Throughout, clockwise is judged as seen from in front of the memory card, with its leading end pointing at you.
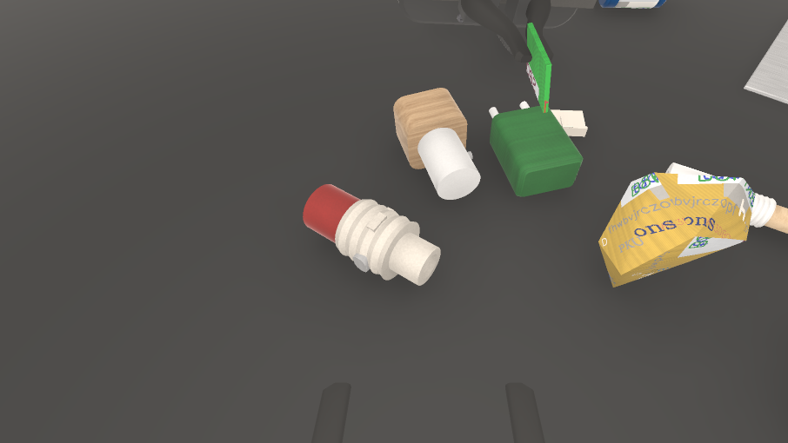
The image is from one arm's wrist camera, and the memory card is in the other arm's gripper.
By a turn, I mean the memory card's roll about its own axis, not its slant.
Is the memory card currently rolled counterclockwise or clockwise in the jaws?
counterclockwise

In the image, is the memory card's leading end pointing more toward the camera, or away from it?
toward

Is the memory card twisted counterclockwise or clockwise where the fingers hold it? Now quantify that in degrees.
counterclockwise, 17°
